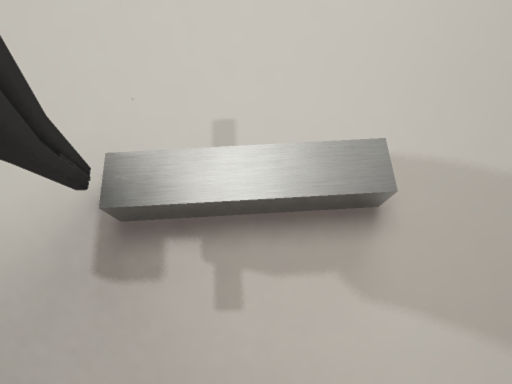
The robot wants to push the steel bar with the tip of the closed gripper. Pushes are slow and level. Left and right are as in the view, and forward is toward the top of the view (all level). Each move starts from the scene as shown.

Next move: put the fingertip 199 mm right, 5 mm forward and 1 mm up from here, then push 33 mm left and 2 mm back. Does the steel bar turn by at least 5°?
No

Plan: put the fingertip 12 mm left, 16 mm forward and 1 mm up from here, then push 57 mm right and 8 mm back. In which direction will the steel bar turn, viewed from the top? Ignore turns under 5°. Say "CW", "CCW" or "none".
none

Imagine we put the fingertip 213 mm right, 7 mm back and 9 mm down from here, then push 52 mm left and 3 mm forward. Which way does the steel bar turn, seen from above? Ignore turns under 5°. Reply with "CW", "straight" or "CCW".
straight
